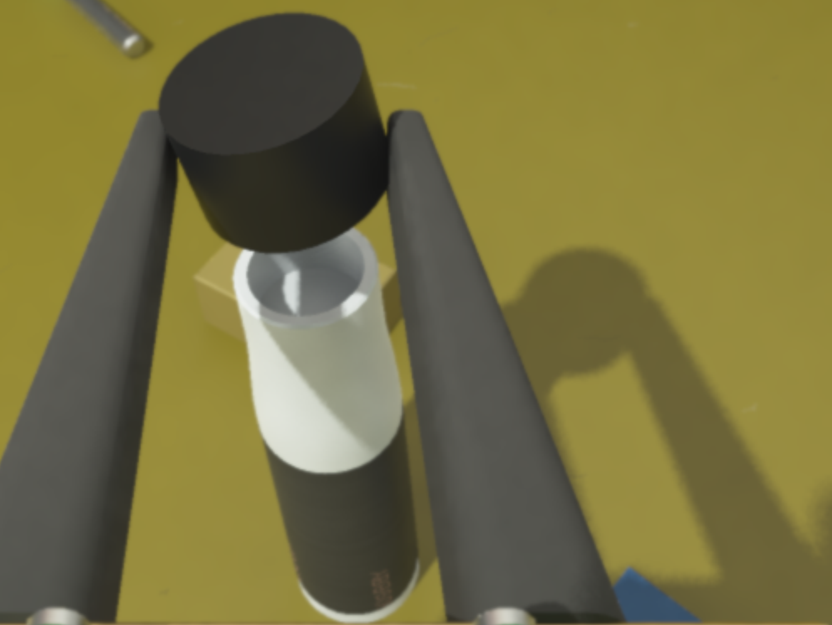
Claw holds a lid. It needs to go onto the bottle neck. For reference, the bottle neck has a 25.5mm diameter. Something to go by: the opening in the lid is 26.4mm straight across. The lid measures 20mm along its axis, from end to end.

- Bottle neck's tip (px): (305, 268)
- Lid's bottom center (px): (296, 178)
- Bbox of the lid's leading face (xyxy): [202, 110, 392, 254]
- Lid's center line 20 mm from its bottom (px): (259, 79)
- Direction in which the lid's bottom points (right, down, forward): [0.27, 0.75, 0.60]
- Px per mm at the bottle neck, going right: 5.7
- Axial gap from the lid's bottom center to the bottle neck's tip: 29.3 mm
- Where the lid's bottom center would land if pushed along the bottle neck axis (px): (317, 303)
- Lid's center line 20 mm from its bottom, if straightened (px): (278, 75)
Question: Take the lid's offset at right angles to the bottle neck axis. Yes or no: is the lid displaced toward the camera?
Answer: Yes
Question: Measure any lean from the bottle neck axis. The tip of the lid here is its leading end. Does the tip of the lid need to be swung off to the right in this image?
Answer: No.
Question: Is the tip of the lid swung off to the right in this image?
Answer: Yes.
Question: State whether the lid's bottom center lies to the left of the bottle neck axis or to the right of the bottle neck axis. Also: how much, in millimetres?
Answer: Right, 1.1 mm
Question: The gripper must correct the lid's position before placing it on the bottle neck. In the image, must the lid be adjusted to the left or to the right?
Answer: To the left
